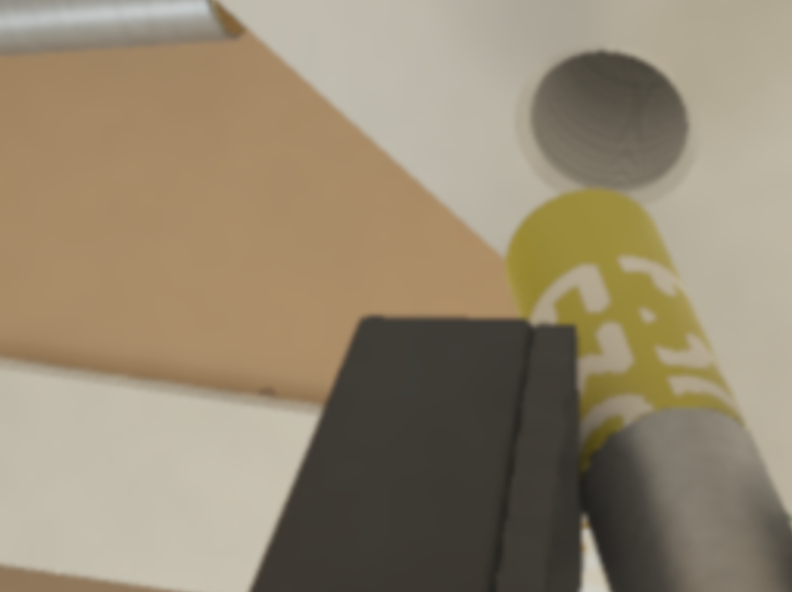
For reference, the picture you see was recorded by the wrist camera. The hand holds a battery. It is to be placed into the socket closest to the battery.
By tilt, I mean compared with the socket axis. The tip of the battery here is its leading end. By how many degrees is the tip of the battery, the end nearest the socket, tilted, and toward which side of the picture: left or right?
20° to the left
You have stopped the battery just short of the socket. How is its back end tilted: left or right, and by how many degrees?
Right, 20°
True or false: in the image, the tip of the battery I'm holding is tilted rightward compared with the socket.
False
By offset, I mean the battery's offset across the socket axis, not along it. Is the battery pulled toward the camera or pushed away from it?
pushed
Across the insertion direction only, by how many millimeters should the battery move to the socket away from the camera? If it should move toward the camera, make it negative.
-2.8 mm
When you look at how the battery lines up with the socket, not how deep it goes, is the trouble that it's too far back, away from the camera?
Yes
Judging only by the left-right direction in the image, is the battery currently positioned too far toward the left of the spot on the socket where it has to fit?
No
